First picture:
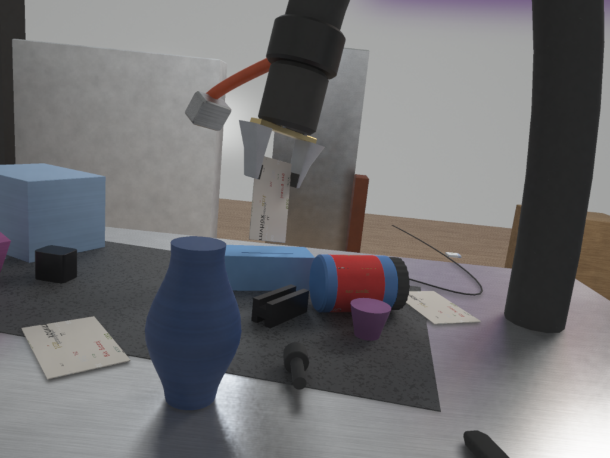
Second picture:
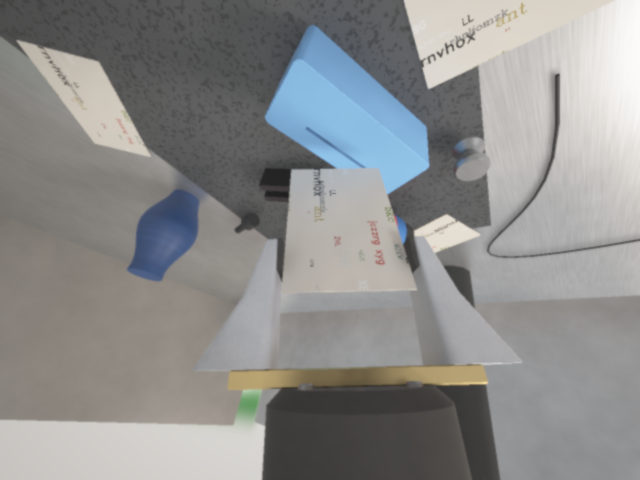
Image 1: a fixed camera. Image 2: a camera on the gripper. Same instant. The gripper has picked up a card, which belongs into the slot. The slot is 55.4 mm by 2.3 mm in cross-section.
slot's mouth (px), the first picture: (267, 253)
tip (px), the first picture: (267, 241)
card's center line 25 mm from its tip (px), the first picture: (269, 217)
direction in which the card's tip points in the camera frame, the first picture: [-0.08, 1.00, -0.05]
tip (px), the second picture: (335, 169)
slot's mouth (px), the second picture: (342, 152)
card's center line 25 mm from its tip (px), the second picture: (338, 194)
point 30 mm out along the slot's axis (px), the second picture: (336, 187)
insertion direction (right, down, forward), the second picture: [0.17, -0.86, 0.48]
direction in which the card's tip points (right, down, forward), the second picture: [-0.02, -0.77, 0.64]
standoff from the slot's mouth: 13.8 mm
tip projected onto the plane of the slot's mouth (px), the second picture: (337, 153)
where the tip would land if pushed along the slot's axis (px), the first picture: (266, 253)
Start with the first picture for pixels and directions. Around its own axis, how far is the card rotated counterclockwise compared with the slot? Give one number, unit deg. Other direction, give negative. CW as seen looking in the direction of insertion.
35
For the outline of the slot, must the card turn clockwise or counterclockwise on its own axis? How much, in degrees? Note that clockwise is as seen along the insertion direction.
35° clockwise
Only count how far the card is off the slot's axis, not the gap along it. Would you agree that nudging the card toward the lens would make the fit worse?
Yes
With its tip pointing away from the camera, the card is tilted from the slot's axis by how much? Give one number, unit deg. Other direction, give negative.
-15
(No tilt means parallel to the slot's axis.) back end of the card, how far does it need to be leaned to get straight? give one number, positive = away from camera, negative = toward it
-15°
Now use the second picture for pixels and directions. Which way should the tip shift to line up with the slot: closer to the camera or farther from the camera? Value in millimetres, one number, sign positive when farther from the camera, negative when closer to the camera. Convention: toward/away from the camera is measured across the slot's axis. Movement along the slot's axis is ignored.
-1.4
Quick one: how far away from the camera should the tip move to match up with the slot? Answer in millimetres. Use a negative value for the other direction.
-1.4
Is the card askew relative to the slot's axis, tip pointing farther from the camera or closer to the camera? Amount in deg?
12° farther
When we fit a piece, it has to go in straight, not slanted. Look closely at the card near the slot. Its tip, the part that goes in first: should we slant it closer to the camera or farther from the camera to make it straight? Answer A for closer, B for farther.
A
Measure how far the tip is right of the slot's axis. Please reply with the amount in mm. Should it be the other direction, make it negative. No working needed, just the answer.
-2.7
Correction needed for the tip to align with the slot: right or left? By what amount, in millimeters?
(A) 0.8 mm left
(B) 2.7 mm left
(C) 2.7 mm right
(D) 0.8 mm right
C
